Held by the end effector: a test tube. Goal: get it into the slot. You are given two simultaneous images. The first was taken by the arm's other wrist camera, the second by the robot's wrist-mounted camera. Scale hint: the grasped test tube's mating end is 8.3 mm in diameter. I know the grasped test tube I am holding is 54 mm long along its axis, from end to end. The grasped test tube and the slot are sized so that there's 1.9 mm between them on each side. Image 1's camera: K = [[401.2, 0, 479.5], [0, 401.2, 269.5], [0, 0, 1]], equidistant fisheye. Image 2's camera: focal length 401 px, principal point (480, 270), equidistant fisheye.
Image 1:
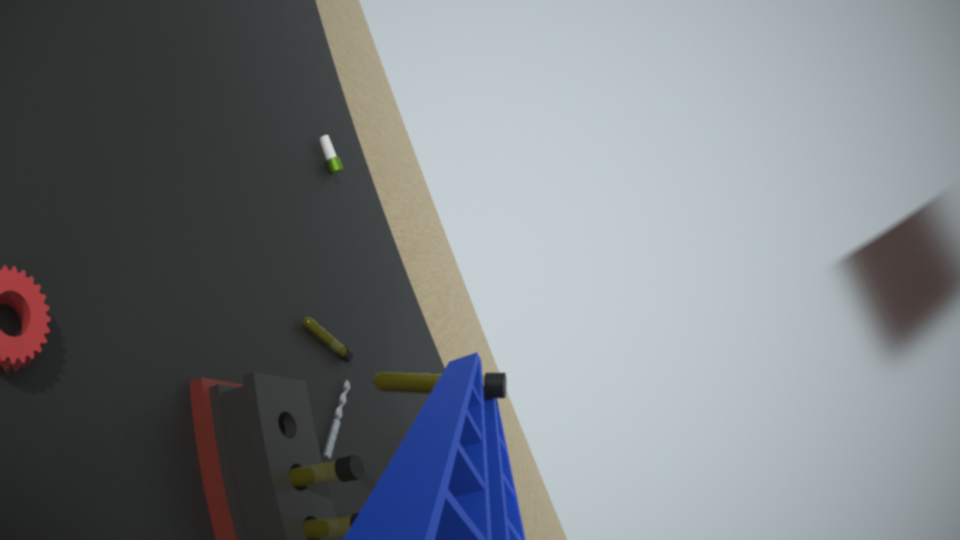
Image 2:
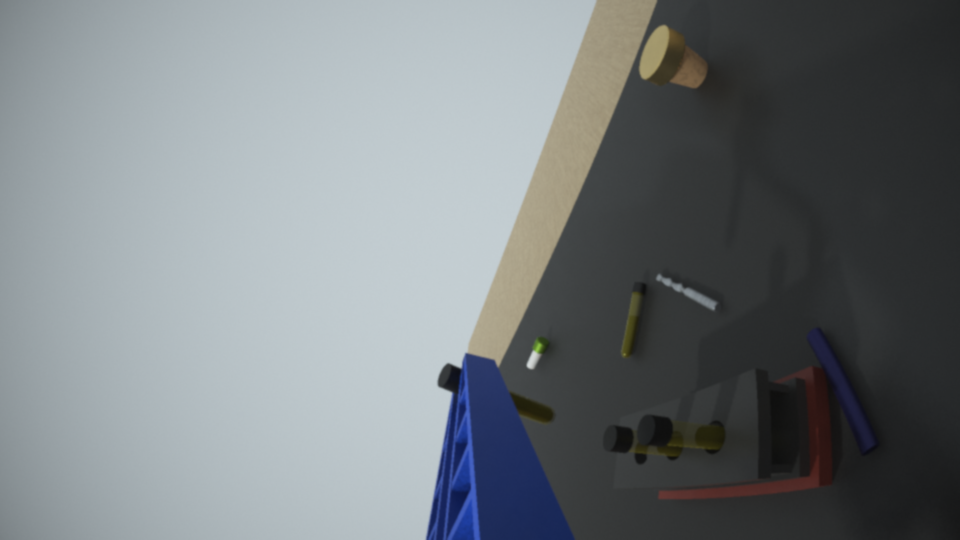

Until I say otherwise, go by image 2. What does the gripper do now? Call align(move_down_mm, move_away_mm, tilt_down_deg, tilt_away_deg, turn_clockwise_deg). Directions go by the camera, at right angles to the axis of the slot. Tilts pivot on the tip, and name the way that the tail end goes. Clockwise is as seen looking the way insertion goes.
align(9.1, -12.1, 7, 17, 0)
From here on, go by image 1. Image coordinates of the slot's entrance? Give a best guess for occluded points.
(287, 424)
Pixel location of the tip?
(373, 381)
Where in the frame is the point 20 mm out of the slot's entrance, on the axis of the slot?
(323, 415)
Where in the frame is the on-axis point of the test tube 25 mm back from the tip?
(431, 384)
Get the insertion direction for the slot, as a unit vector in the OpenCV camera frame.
[-0.93, 0.35, 0.12]
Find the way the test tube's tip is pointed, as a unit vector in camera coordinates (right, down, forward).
[-0.98, 0.04, 0.18]
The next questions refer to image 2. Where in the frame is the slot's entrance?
(641, 451)
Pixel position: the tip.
(552, 417)
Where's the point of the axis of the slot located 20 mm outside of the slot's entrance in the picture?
(603, 446)
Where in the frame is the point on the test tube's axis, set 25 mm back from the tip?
(506, 400)
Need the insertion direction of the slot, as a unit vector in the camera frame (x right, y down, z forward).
[0.96, 0.27, 0.10]
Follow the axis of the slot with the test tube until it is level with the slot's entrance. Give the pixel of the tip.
(631, 430)
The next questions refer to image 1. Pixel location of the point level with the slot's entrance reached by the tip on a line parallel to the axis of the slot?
(299, 403)
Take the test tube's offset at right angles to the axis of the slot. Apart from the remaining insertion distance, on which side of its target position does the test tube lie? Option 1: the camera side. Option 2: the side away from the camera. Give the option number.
2
